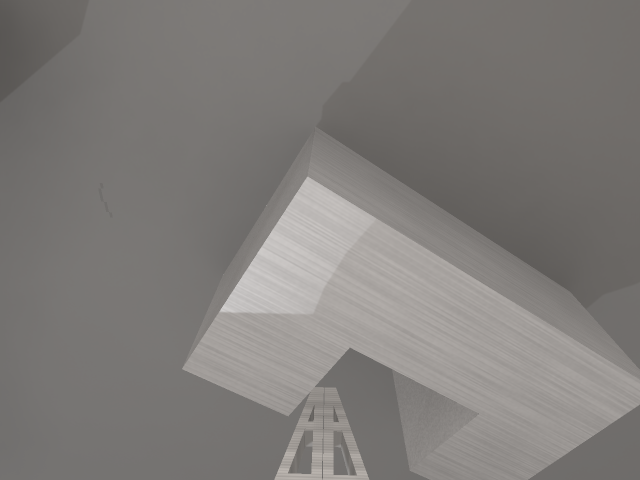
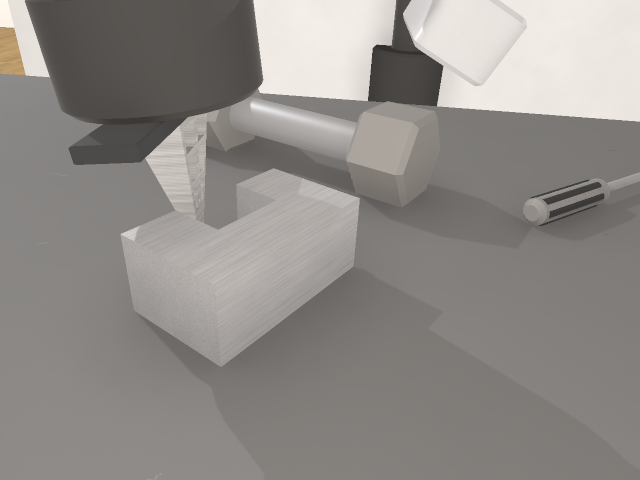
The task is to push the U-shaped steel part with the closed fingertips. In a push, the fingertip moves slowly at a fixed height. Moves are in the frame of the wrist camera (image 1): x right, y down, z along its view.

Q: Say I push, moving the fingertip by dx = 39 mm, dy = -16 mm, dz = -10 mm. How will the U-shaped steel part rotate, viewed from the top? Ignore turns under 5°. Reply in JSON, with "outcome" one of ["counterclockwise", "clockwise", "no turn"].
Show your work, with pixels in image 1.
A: The push goes from (324, 391) to (473, 344).
In image 1, it goes mostly right.
The center of mass is at (413, 315). Projected to the push's height, it's at (410, 304).
The push's line passes below the center of mass.
Pushing right, below the center of mass, turns it counterclockwise.
Answer: {"outcome": "counterclockwise"}

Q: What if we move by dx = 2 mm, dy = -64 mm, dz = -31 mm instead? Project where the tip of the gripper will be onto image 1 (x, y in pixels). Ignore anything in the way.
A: (333, 144)

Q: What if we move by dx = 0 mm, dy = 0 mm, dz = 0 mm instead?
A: (324, 391)

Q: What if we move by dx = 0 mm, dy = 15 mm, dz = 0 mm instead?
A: (324, 444)

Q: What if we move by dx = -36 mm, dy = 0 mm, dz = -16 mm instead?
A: (179, 416)
